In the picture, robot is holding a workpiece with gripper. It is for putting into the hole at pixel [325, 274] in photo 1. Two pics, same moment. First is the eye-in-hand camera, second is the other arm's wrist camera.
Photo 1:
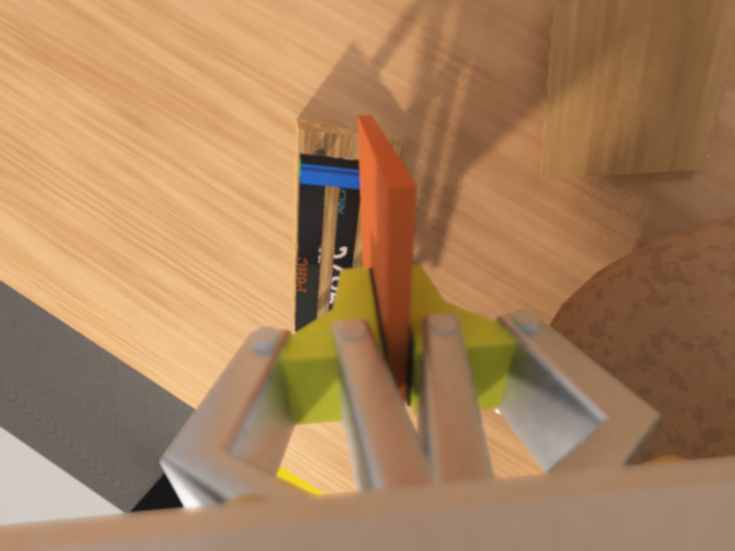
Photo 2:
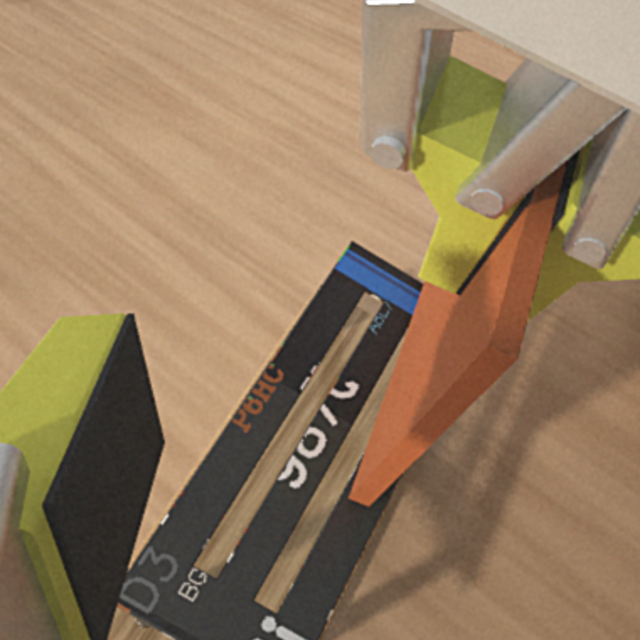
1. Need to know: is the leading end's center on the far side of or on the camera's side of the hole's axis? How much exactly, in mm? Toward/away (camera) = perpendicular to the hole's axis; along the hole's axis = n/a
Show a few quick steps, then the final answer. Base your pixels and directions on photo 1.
Photo 1: leading end at [367, 221], hole at [325, 274]
Photo 2: leading end at [408, 356], hole at [301, 415]
Let g be the gap along the axis, d the offset away from photo 1's camera, and s the offset to the right in photo 1
s ≈ 16.4 mm
In photo 1 it looks -19.5 mm out along the axis: 0.52 g + 0.85 d - 0.1 s = -19.5
In photo 2 it looks 22.0 mm out along the axis: 0.42 g - 0.9 d + 0.1 s = 22.0
Solving: g = 1.5 mm, d = -21.9 mm
Answer: camera's side, 21.9 mm

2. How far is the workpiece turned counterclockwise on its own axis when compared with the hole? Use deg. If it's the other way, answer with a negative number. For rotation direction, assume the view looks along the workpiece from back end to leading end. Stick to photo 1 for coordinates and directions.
9

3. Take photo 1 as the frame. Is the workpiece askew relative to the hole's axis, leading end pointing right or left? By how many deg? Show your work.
Leading end at [367, 221]
50 mm back along its center line: [384, 305]
If it were straight, that would be at [383, 304]
The difference has a component of 1.1 px right
At about 4.25 px/mm, that's 1.1 / 4.25 = 0.3 mm
Its back end leans asin(0.3 / 50) = 0° that way
Answer: 0°
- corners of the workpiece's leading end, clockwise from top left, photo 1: [357, 115], [371, 114], [374, 299], [363, 300]
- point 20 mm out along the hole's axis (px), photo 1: [324, 305]
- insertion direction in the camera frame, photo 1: [-0.08, -0.52, 0.85]
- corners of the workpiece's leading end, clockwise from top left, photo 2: [441, 234], [457, 241], [368, 506], [348, 498]
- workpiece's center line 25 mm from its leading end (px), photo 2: [449, 301]
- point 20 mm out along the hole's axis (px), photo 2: [324, 374]
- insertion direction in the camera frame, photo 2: [-0.33, 0.47, 0.82]
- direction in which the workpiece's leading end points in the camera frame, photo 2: [-0.33, 0.46, 0.82]
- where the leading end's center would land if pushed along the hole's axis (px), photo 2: [406, 359]
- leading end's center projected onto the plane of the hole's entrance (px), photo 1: [366, 219]
